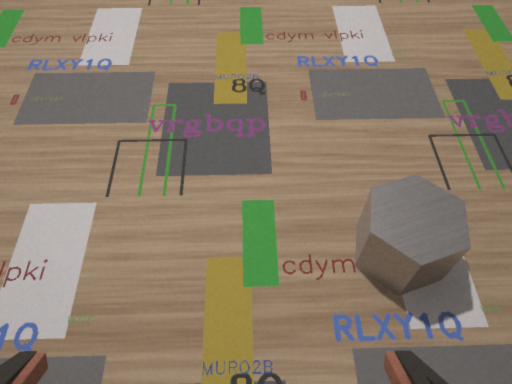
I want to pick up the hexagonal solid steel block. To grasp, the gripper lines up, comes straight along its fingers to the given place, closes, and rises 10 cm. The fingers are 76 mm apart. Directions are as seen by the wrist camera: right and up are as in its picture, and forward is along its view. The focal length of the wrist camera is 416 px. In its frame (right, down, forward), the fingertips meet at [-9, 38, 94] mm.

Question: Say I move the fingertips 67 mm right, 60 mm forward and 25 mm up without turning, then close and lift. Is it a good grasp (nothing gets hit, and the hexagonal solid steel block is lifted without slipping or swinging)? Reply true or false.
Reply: true
